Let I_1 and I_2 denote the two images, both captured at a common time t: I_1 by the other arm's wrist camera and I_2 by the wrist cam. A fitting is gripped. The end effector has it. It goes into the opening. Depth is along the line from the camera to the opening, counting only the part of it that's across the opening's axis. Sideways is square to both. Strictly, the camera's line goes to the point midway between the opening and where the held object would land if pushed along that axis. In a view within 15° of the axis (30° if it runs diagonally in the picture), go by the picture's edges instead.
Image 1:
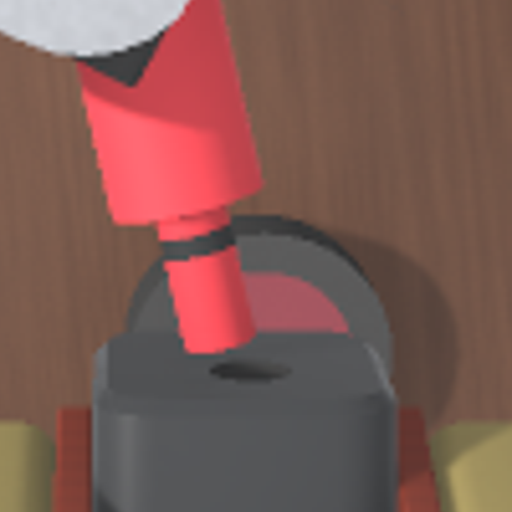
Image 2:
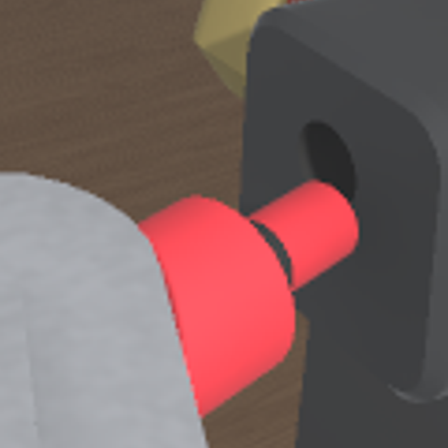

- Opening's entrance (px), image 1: (251, 370)
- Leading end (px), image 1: (221, 342)
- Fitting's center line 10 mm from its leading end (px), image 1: (178, 161)
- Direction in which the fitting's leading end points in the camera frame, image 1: [0.23, 0.97, 0.05]
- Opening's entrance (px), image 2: (326, 165)
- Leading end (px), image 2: (326, 218)
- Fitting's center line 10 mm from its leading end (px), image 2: (190, 303)
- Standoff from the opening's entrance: 1.1 mm
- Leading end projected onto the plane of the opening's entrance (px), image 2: (343, 212)
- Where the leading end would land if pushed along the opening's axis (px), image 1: (221, 362)

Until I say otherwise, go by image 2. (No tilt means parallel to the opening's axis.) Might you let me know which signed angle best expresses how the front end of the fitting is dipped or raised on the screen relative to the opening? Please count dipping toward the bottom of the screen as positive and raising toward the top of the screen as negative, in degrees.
-9°

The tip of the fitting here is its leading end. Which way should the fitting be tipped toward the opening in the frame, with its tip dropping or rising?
dropping

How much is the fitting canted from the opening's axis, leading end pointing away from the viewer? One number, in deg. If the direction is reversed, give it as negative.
10

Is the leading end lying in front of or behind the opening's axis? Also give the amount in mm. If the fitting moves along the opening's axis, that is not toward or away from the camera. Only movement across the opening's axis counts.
0.0 mm

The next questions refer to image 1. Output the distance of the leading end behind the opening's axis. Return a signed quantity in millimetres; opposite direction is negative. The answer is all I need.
1.8

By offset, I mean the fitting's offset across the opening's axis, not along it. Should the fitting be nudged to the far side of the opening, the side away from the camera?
No

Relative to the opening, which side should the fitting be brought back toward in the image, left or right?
Right
